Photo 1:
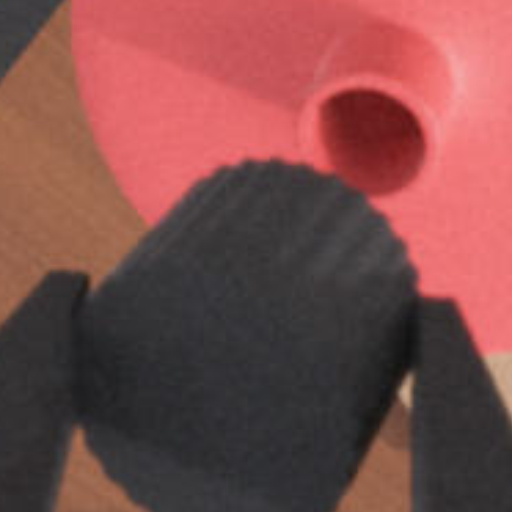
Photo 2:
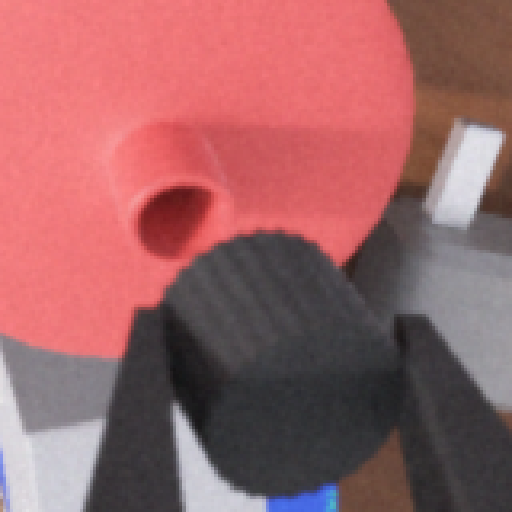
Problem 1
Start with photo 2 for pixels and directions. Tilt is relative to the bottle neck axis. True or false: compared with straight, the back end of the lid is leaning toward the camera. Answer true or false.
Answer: false
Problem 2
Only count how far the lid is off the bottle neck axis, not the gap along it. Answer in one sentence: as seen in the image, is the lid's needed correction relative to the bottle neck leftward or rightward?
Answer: Its needed correction is leftward.
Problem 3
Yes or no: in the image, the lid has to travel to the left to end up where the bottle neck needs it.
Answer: Yes
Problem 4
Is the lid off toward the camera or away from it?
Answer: toward
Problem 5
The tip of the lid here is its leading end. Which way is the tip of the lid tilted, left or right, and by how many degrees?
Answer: Left, 8 degrees
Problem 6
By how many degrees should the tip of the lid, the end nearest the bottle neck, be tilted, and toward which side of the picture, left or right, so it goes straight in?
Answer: 8° to the right
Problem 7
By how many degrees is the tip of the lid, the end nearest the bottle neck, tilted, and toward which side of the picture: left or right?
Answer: 8° to the left
